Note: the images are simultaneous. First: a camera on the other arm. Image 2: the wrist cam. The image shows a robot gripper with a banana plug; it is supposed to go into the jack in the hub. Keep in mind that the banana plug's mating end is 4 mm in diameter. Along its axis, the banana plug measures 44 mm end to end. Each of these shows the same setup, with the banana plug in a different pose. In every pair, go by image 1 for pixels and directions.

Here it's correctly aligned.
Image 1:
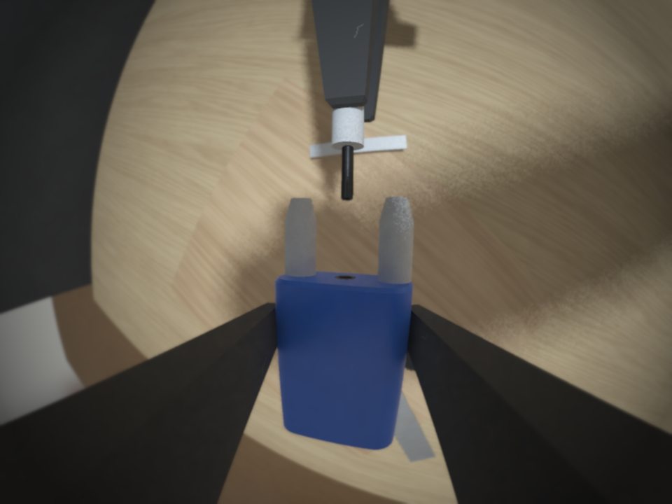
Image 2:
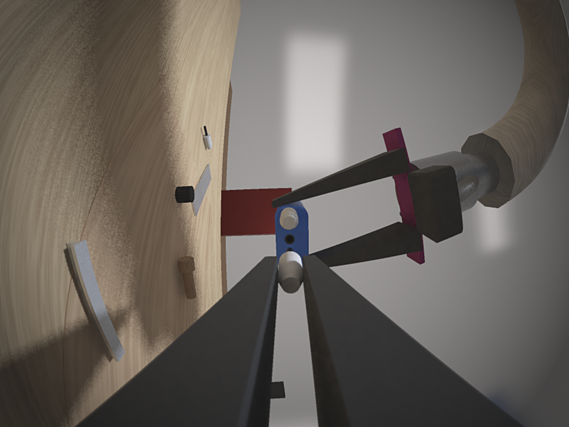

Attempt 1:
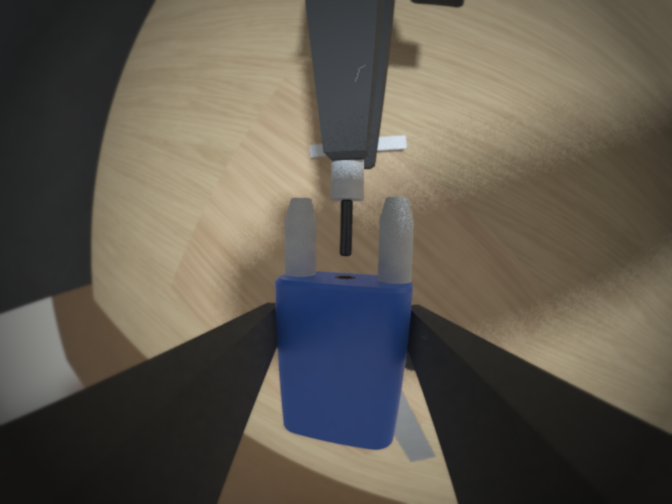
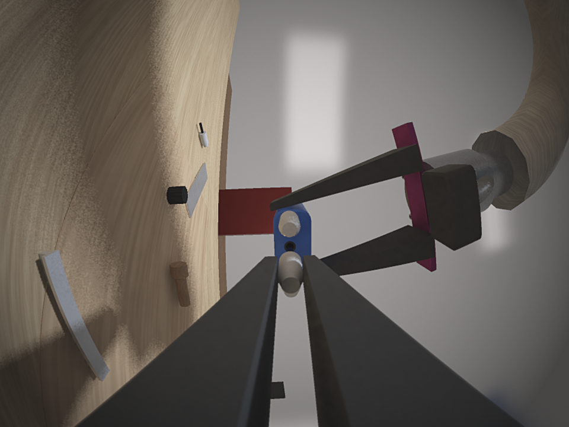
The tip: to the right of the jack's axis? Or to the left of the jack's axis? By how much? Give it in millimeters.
Left, 0.1 mm

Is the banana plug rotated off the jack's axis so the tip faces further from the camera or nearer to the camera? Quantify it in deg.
0 degrees

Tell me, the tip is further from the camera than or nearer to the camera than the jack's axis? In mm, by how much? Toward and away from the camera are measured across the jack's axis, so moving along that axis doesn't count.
Further, 0.1 mm
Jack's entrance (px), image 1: [345, 277]

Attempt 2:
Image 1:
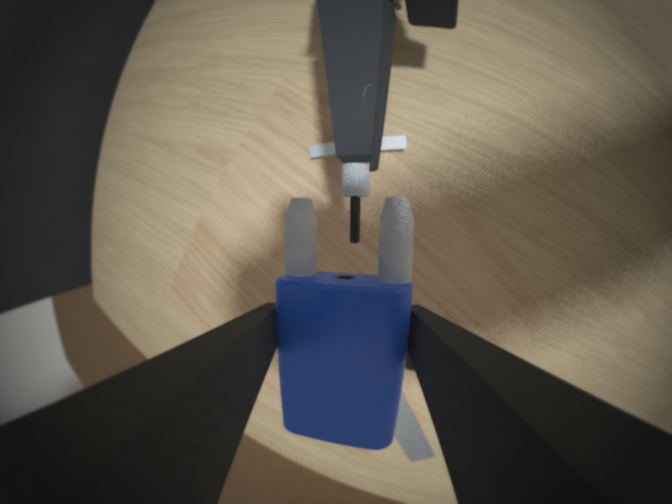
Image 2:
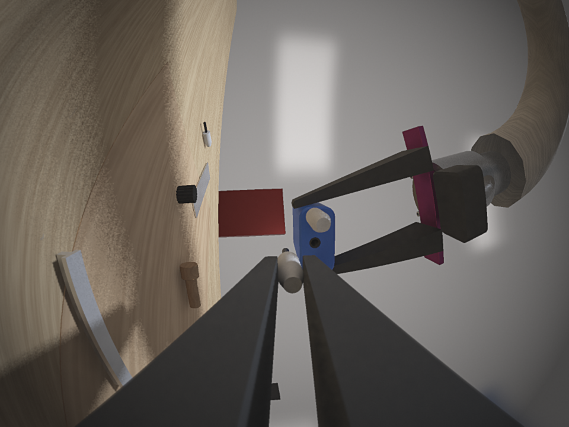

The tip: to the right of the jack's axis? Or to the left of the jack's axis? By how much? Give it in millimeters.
Right, 3.0 mm

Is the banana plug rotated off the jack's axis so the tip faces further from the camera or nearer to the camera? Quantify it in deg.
Further, 2 degrees

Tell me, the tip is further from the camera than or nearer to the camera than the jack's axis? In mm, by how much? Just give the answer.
Further, 17.9 mm
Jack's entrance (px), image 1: [345, 277]

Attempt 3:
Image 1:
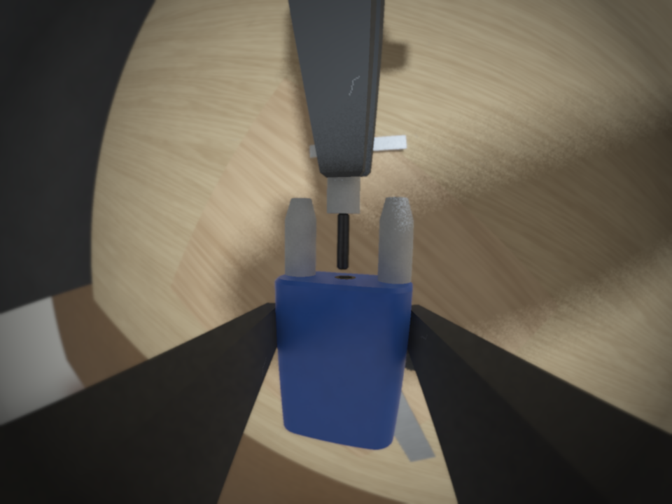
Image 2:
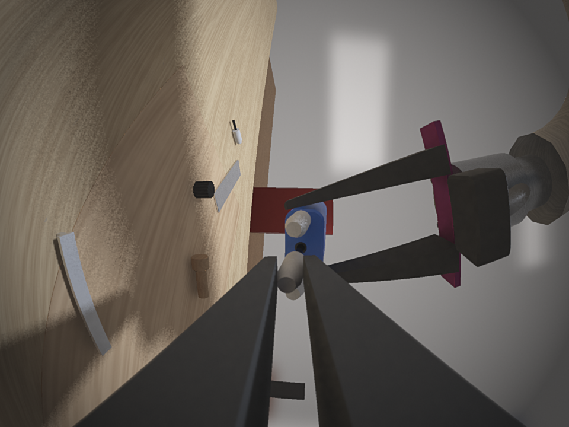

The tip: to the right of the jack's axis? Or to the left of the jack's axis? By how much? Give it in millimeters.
Left, 0.9 mm

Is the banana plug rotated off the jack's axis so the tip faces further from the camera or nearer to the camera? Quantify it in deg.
Further, 2 degrees

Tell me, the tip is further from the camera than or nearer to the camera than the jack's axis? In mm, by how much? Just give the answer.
Further, 0.7 mm
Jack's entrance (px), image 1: [345, 277]
